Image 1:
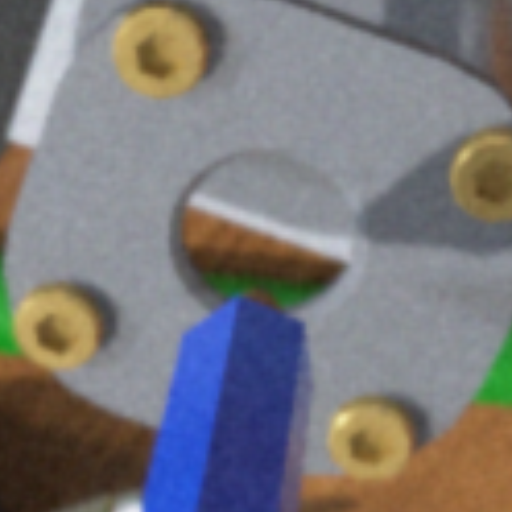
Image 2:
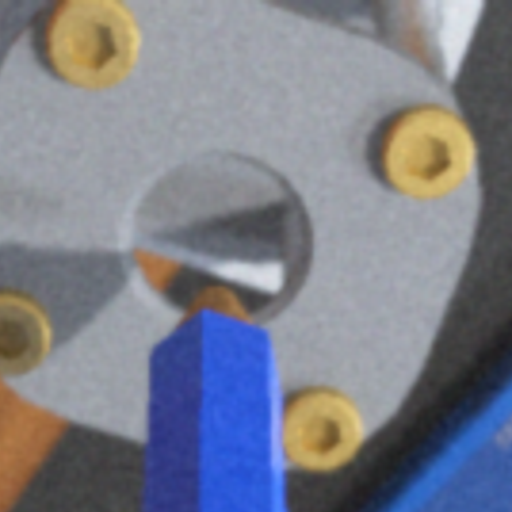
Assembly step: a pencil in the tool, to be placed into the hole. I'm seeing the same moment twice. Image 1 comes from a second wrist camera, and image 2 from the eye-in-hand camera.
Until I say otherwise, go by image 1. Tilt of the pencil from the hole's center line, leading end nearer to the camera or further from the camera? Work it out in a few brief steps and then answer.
If it were straight, the pencil would be seen about 28° from end-on
It's seen about 22° from end-on
Its rear end leans 28 - 22 = 6° nearer to the camera, so its leading end points further from the camera
So: Further
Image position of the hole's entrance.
(268, 241)
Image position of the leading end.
(260, 292)
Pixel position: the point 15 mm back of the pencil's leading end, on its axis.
(243, 388)
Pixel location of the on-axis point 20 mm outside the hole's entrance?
(246, 391)
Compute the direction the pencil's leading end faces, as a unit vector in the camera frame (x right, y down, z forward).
[0.12, -0.53, 0.84]
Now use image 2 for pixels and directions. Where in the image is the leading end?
(215, 282)
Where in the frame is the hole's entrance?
(216, 245)
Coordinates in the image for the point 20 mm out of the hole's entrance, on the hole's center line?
(213, 373)
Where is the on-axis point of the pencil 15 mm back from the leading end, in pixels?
(215, 403)
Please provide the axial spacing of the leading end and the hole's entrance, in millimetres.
6.8 mm
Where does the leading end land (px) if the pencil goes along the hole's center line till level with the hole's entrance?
(216, 242)
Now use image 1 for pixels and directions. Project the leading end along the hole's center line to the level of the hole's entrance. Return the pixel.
(267, 244)
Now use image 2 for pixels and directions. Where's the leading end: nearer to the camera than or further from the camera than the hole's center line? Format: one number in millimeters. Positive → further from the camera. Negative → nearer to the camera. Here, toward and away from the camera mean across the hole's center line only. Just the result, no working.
-0.2
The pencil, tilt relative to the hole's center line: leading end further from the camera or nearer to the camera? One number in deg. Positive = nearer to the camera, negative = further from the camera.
6
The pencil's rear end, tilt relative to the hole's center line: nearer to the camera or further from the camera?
Further
